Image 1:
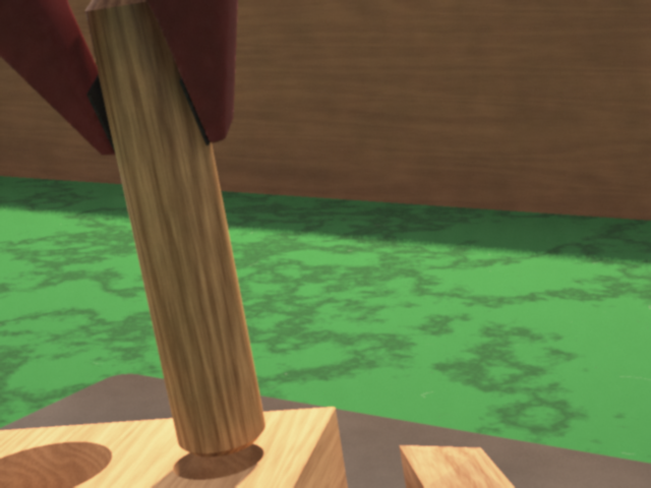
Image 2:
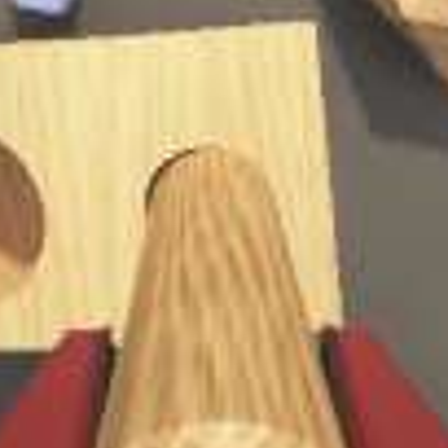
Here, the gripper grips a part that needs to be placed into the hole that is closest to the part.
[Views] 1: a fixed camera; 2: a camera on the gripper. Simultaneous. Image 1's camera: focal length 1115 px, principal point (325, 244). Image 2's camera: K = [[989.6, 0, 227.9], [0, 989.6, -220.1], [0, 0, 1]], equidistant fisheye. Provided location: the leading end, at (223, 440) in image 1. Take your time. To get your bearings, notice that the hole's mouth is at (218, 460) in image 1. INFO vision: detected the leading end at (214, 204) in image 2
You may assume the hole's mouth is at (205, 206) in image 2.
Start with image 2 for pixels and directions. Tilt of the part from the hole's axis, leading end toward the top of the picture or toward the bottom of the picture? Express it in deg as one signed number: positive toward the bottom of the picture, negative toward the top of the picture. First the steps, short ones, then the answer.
Leading end at (214, 204)
50 mm back along its center line: (216, 303)
If it were straight, that would be at (214, 280)
The difference has a component of 23.4 px toward the bottom of the picture
At about 7.42 px/mm, that's 23.4 / 7.42 = 3.2 mm
Its tail end leans asin(3.2 / 50) = 4° that way, so its leading end points toward the top of the picture
So: -4

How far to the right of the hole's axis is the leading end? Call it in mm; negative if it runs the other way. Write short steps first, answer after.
Leading end at (214, 204), hole at (205, 206)
Gap along the axis ≈ 4.5 mm
Pushed straight in, it lands at (214, 199)
Its miss has a component of 8.6 px to the right
Scale that way ≈ 5.65 px/mm
Offset = 8.6 / 5.65 = 1.5 mm
So: +1.5

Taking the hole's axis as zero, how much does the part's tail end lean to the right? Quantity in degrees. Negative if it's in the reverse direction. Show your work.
Leading end at (214, 204)
50 mm back along its center line: (216, 303)
If it were straight, that would be at (214, 280)
The difference has a component of 1.8 px to the right
At about 8.09 px/mm, that's 1.8 / 8.09 = 0.2 mm
Its tail end leans asin(0.2 / 50) = 0° that way
So: 0

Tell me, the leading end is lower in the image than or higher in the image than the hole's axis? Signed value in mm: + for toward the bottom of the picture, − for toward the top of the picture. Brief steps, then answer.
Leading end at (214, 204), hole at (205, 206)
Gap along the axis ≈ 4.5 mm
Pushed straight in, it lands at (214, 199)
Its miss has a component of 6.7 px toward the top of the picture
Scale that way ≈ 5.37 px/mm
Offset = 6.7 / 5.37 = 1.2 mm
So: -1.2
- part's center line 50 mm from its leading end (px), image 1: (182, 239)
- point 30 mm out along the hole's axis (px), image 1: (197, 340)
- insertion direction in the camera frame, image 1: [0.15, 0.97, 0.19]
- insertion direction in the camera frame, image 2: [-0.01, 0.23, 0.97]
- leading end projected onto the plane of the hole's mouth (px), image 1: (226, 457)

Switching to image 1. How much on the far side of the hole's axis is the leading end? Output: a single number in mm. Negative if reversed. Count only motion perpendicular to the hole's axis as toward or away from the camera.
+0.4
